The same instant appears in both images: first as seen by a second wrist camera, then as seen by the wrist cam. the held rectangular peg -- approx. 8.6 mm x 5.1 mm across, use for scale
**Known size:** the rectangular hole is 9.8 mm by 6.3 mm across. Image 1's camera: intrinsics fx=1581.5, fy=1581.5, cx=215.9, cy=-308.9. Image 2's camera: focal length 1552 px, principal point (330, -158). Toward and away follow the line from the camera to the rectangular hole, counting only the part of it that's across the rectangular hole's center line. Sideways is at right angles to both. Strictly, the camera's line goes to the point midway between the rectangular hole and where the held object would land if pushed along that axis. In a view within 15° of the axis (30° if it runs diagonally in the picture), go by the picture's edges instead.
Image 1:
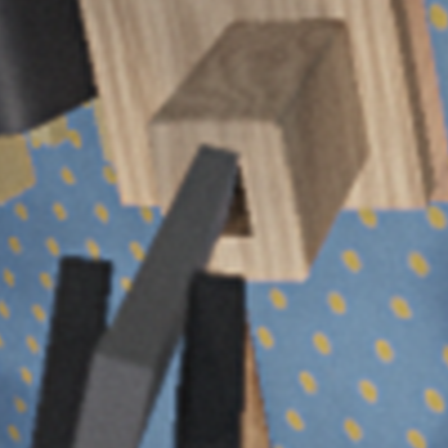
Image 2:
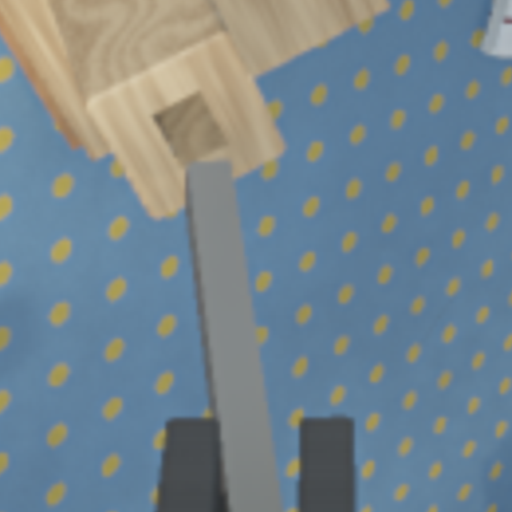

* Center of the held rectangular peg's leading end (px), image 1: (213, 181)
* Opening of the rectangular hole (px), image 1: (224, 201)
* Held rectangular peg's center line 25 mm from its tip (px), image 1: (181, 255)
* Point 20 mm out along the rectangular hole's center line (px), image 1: (164, 291)
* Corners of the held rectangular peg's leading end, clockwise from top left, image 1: (200, 142), (241, 152), (226, 220), (185, 209)
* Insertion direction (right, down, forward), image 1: [0.34, -0.22, 0.91]
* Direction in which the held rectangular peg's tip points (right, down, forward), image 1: [0.14, -0.01, 0.99]
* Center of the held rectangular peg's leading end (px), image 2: (207, 181)
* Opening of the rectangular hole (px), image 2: (190, 130)
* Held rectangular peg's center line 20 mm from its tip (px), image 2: (228, 338)
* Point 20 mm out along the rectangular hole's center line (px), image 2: (241, 246)
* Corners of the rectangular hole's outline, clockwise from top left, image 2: (151, 115), (200, 89), (228, 144), (181, 169)
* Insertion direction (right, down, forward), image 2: [-0.35, -0.48, 0.81]
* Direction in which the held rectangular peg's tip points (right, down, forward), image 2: [-0.17, -0.70, 0.70]
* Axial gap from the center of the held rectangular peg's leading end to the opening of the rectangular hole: 4 mm
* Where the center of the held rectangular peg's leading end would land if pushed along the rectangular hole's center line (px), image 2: (197, 160)
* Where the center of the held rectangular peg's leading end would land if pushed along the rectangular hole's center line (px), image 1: (224, 165)

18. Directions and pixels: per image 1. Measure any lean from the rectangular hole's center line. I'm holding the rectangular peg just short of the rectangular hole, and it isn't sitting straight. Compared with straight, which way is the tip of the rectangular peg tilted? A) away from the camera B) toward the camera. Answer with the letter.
A

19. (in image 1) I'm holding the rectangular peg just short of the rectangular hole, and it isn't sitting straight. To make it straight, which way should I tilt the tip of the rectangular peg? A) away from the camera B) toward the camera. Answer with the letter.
B

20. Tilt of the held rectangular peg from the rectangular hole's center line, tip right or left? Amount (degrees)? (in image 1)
4° left

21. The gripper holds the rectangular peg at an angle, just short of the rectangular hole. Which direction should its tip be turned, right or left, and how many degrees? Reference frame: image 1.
Right, 4 degrees

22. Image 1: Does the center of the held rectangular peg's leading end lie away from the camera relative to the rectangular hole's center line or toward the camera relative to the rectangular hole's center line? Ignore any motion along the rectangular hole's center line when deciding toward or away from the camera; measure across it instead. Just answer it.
Toward

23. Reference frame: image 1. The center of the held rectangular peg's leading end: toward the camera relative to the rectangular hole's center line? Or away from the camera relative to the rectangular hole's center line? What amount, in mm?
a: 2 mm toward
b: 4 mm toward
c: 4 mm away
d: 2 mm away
b

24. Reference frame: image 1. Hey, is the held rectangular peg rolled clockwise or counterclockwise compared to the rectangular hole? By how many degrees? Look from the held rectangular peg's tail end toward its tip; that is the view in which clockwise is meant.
20° clockwise

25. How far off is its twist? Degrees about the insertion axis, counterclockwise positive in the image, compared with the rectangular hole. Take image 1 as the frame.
-20

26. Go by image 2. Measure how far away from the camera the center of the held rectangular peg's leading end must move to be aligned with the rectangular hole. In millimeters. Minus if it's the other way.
-5

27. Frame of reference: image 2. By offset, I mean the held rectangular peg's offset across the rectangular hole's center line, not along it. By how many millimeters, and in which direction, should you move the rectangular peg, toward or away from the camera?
5 mm toward the camera

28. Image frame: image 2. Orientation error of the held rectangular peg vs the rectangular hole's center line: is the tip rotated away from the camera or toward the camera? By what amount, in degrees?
11° toward

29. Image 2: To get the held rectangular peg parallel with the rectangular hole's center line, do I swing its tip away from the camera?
Yes
